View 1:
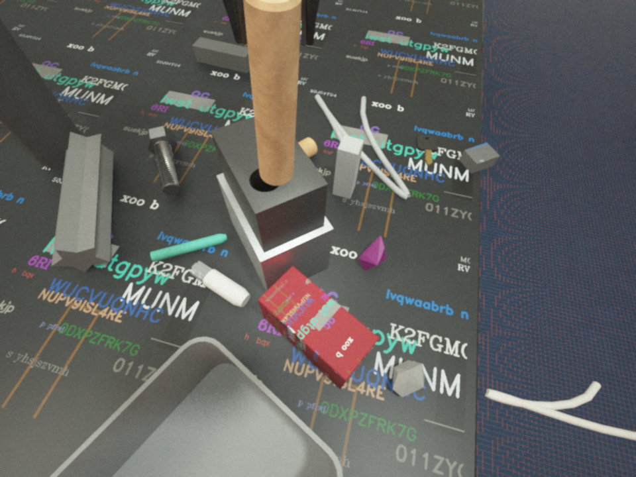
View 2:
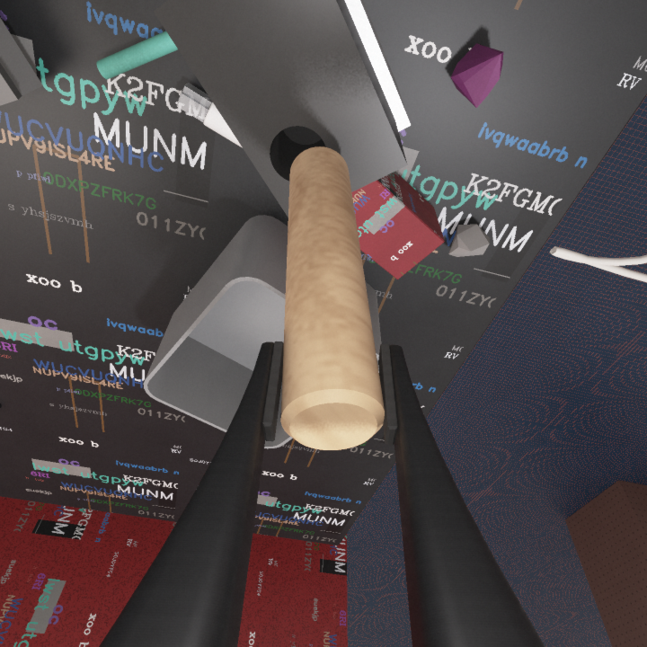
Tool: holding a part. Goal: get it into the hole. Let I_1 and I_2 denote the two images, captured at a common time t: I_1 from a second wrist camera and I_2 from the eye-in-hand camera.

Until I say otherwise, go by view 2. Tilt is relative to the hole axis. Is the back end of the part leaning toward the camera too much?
No
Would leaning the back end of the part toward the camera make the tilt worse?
No
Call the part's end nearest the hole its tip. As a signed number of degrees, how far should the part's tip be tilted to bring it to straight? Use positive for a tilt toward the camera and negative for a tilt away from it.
-3.3°
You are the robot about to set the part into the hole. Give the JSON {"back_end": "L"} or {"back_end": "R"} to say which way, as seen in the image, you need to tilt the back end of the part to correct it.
{"back_end": "L"}
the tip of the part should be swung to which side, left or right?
right
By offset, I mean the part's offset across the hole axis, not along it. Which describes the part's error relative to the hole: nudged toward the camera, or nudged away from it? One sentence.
It's nudged away from the camera.
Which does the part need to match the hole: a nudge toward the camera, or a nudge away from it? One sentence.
It needs a nudge toward the camera.
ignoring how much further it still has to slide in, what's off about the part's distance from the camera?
it's too far
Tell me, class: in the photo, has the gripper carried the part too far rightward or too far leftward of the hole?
It has carried it too far rightward.
